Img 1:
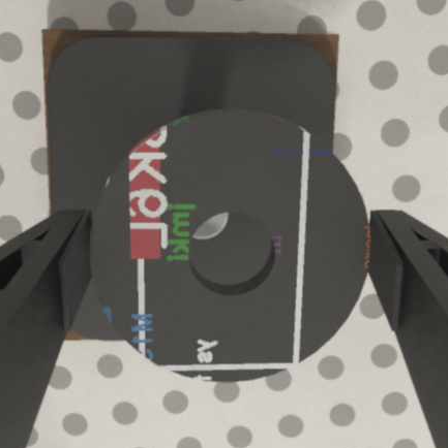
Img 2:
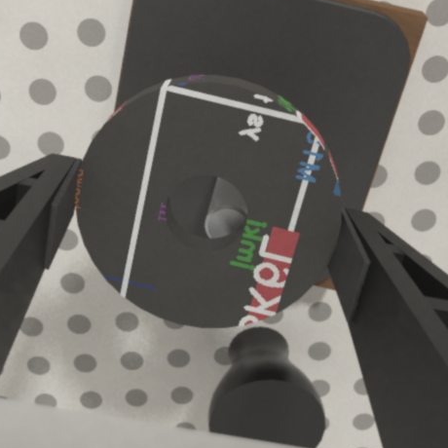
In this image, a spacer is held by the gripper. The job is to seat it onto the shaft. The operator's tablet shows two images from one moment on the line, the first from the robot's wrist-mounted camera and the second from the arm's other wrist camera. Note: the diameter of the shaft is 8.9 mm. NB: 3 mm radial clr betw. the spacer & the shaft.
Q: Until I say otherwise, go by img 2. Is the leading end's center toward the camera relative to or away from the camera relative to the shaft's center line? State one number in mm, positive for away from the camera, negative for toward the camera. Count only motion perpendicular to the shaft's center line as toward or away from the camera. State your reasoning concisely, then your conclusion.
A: Img 2: leading end at [209, 202], shaft at [227, 227]
Img 1: leading end at [229, 245], shaft at [203, 215]
Let g be the gap along the axis, d the offset away from img 2's camera, and s the offset to the right in img 2
s ≈ -4.5 mm
In img 2 it looks -3.9 mm out along the axis: 0.44 g + 0.9 d + 0.03 s = -3.9
In img 1 it looks 6.3 mm out along the axis: 0.24 g - 0.93 d - 0.28 s = 6.3
Solving: g = 1.7 mm, d = -5.0 mm
Answer: -5.0

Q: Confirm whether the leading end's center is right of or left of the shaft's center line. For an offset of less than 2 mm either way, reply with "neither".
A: left

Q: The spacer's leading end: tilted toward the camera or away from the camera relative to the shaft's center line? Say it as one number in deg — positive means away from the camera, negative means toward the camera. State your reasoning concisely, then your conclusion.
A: If it were straight, the spacer would be seen about 25° from end-on
It's seen about 23° from end-on
Its rear end leans 25 - 23 = 2° toward the camera, so its leading end points away from the camera
Answer: 2
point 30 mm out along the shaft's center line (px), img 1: [218, 265]
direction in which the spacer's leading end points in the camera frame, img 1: [-0.09, -0.29, 0.95]
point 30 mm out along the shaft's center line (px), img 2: [209, 310]
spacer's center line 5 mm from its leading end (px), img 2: [206, 212]
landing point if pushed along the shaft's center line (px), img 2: [210, 198]
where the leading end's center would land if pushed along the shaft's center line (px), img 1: [228, 242]

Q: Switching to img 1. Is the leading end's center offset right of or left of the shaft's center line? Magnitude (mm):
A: right, 2.7 mm

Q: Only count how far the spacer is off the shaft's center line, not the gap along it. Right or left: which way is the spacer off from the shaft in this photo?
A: It's off to the right.
